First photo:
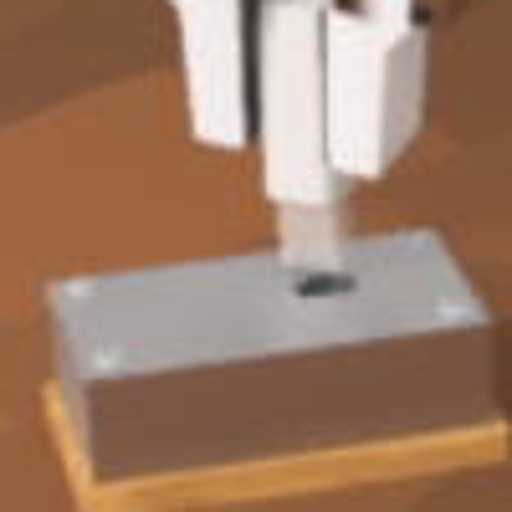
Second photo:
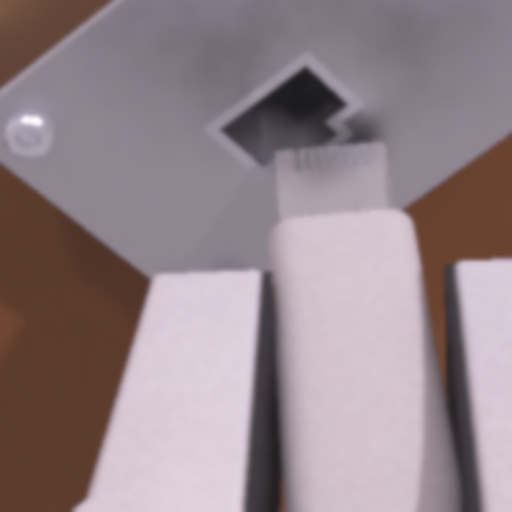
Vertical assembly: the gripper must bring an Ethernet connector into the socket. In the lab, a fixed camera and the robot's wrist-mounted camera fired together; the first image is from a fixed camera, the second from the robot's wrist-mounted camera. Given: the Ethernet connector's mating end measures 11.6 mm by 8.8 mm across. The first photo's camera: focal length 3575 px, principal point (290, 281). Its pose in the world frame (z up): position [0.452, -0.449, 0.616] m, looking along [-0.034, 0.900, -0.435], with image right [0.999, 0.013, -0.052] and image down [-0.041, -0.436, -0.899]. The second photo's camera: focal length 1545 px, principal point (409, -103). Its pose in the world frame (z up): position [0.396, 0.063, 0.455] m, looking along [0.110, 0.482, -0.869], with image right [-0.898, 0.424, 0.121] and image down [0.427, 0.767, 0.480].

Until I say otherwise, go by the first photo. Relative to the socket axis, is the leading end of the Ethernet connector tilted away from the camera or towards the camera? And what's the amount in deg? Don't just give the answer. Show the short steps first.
If it were straight, the Ethernet connector would be seen about 65° from end-on
It's seen about 65° from end-on
Its rear end leans 65 - 65 = 0°
Answer: 0°
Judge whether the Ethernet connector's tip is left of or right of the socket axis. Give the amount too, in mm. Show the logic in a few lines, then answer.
Leading end at (316, 261), socket at (326, 287)
Gap along the axis ≈ 2.2 mm
Pushed straight in, it lands at (317, 271)
Its miss has a component of 8.2 px left
Scale that way ≈ 5.3 px/mm
Offset = 8.2 / 5.3 = 1.5 mm
Answer: Left, 1.5 mm
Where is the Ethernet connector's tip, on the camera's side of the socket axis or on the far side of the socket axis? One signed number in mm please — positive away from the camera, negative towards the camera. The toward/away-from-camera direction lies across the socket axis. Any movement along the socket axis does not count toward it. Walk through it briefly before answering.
The first photo: leading end at (316, 261), socket at (326, 287)
The second photo: leading end at (330, 169), socket at (284, 117)
Let g be the gap along the axis, d the offset away from the first photo's camera, and s the offset to the right in the first photo
s ≈ -1.5 mm
In the first photo it looks 5.1 mm out along the axis: 0.9 g + 0.44 d = 5.1
In the second photo it looks 6.0 mm out along the axis: 0.6 g + 0.72 d + 0.34 s = 6.0
Solving: g = 2.1 mm, d = 7.3 mm
Answer: 7.3
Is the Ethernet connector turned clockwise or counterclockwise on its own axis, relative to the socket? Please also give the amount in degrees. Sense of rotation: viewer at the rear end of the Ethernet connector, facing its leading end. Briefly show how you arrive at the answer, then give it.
Across its leading end, its midline runs from (289, 256) to (344, 265)
Matched to the socket, that would run from (287, 265) to (346, 256)
So it's rolled about 38° clockwise
Answer: Clockwise, 38°
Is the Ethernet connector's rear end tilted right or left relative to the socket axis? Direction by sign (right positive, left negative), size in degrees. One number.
0
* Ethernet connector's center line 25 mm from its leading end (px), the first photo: (310, 140)
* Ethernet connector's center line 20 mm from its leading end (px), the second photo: (346, 301)
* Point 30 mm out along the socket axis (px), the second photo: (301, 319)
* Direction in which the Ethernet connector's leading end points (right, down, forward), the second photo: [-0.12, -0.48, 0.87]
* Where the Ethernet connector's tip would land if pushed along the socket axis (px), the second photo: (329, 156)
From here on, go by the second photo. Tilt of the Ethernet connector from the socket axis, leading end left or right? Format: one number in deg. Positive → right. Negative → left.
0
